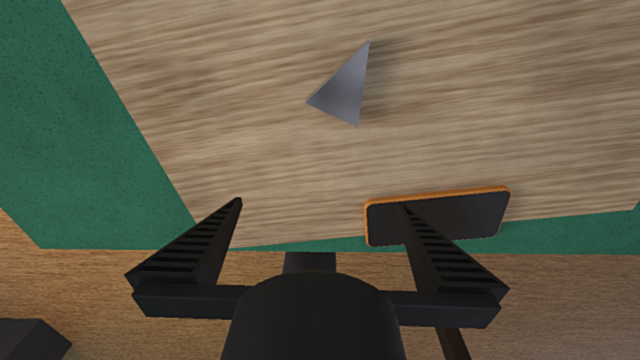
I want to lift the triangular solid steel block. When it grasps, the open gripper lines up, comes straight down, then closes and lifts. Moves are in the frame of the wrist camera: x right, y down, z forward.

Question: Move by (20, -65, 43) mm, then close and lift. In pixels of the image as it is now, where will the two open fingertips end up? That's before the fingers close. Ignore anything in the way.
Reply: (288, 107) and (406, 111)

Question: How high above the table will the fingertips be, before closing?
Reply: 22 mm

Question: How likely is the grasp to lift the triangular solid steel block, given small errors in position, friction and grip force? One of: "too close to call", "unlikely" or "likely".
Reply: unlikely
